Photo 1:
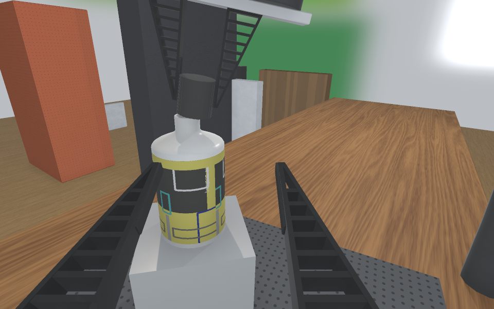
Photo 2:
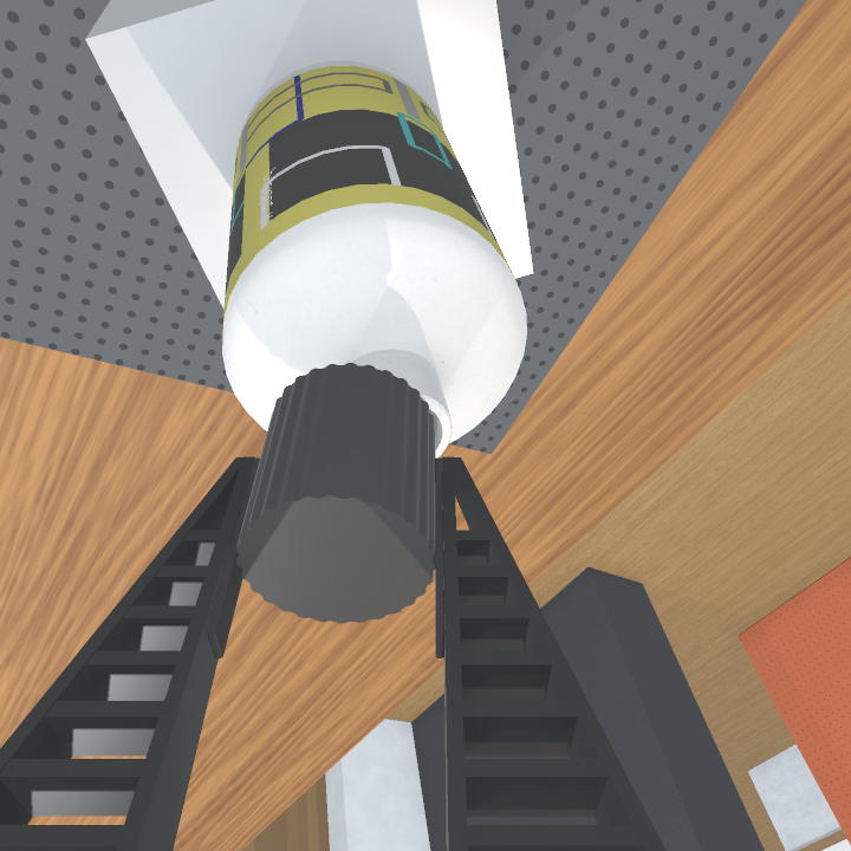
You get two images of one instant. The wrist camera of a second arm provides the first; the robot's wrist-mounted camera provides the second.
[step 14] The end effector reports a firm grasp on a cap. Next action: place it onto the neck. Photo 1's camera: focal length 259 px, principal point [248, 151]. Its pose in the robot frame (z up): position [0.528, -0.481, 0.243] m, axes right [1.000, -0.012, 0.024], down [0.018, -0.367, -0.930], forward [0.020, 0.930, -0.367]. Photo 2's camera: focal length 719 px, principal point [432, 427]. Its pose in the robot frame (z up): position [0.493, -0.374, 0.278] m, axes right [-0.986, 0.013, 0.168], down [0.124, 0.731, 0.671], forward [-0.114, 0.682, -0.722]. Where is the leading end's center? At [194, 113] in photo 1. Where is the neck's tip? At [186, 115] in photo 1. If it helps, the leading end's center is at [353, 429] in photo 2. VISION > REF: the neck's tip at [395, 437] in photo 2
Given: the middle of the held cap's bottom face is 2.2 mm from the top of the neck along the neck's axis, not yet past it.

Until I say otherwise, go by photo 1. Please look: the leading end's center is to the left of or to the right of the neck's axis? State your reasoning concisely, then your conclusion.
Leading end at [194, 113], neck at [186, 115]
Gap along the axis ≈ 2.2 mm
Pushed straight on, it lands at [194, 116]
Its miss has a component of 7.4 px to the right
Scale that way ≈ 1.42 px/mm
Offset = 7.4 / 1.42 = 5.2 mm
So: Right
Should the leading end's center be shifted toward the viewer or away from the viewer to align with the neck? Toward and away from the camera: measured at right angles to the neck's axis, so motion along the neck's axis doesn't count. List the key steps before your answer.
Photo 1: leading end at [194, 113], neck at [186, 115]
Photo 2: leading end at [353, 429], neck at [395, 437]
Let g be the gap along the axis, d the offset away from photo 1's camera, and s the offset to the right in photo 1
s ≈ 5.2 mm
In photo 1 it looks 0.8 mm out along the axis: 0.97 g + 0.23 d = 0.8
In photo 2 it looks -2.3 mm out along the axis: 0.69 g + 0.72 d + 0.09 s = -2.3
Solving: g = 2.2 mm, d = -6.0 mm
So: Away
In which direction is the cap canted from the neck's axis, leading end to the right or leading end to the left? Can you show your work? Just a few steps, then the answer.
Leading end at [194, 113]
20 mm back along its center line: [197, 85]
If it were straight, that would be at [192, 84]
The difference has a component of 4.6 px to the right
At about 1.5 px/mm, that's 4.6 / 1.5 = 3.1 mm
Its back end leans asin(3.1 / 20) = 9° that way, so its leading end points to the left
So: Left
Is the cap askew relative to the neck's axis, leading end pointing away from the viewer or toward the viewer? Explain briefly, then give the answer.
If it were straight, the cap would be seen about 77° from end-on
It's seen about 72° from end-on
Its back end leans 77 - 72 = 5° toward the viewer, so its leading end points away from the viewer
So: Away
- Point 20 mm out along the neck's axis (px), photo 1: [185, 86]
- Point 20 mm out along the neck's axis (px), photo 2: [415, 537]
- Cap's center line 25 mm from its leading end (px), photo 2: [336, 563]
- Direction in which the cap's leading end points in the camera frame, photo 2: [0.00, -0.65, 0.76]
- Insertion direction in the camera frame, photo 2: [-0.17, -0.67, 0.72]
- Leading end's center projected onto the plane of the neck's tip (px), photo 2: [352, 419]
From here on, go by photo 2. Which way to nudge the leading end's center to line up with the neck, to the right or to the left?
Right
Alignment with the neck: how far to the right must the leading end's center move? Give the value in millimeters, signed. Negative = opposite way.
6.1
